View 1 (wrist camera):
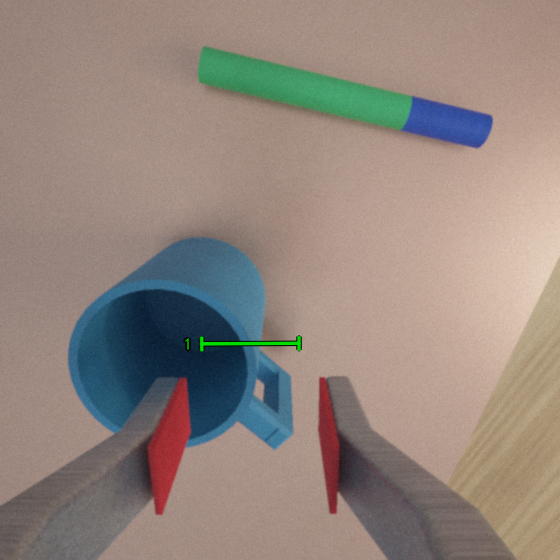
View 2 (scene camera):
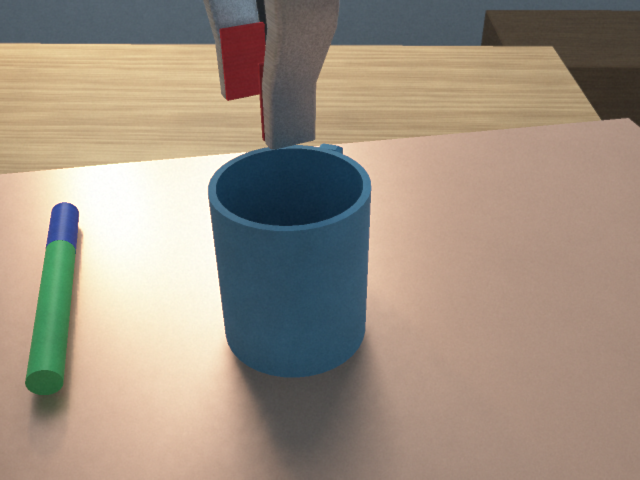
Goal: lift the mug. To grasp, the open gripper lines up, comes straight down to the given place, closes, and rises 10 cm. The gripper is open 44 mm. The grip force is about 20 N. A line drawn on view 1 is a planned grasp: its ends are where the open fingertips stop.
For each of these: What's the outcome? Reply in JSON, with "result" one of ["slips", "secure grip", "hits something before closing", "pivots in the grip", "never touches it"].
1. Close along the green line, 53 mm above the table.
{"result": "secure grip"}
